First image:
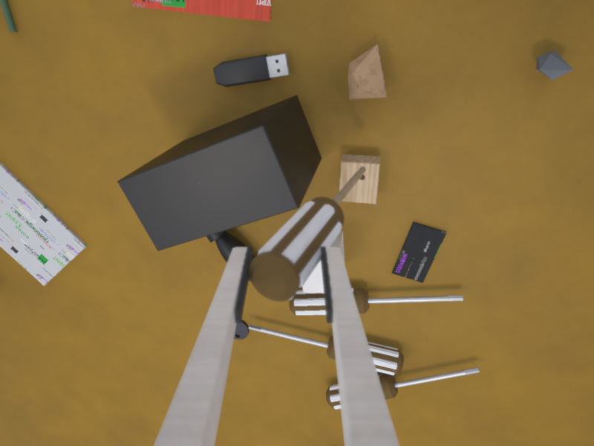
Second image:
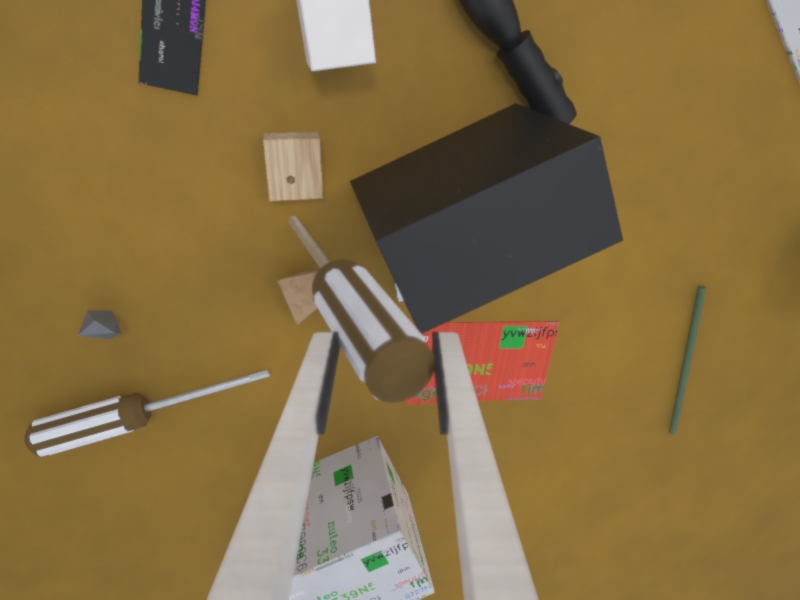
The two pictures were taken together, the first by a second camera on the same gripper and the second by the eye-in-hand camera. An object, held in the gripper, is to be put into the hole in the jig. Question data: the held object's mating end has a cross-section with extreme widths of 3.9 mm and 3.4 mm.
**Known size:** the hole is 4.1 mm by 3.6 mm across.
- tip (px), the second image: [292, 219]
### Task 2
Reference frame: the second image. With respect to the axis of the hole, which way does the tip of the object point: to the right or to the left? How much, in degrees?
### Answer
left, 11°
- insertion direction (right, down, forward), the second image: [-0.19, -0.45, 0.87]
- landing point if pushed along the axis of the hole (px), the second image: [291, 205]
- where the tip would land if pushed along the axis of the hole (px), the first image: [364, 159]
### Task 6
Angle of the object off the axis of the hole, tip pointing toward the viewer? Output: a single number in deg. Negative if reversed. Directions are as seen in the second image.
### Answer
0
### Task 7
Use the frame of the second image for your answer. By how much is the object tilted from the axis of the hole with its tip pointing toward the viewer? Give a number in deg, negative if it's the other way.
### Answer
0
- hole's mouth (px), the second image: [290, 179]
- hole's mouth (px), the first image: [362, 177]
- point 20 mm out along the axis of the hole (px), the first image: [360, 189]
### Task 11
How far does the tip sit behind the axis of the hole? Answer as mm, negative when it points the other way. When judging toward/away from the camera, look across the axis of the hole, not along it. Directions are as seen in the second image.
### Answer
12
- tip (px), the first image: [362, 169]
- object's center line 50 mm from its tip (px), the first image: [336, 201]
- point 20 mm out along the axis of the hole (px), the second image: [291, 192]
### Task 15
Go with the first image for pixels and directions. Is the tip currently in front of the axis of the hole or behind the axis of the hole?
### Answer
in front
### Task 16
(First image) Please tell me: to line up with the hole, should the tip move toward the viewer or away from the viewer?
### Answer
away
